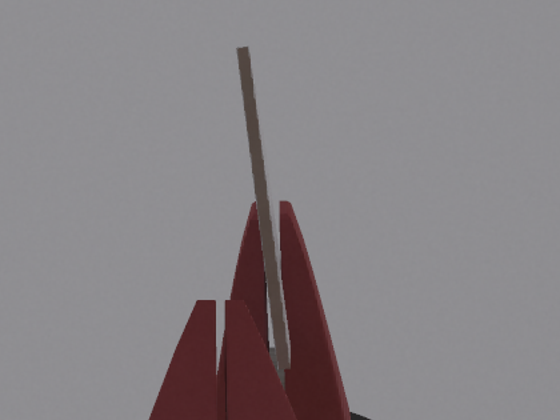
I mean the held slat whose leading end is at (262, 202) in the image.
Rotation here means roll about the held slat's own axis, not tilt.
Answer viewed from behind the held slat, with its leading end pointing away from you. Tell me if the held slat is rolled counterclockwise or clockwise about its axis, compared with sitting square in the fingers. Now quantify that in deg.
Clockwise, 6°

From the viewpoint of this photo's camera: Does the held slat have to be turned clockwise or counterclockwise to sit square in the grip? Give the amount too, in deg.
Clockwise, 6°
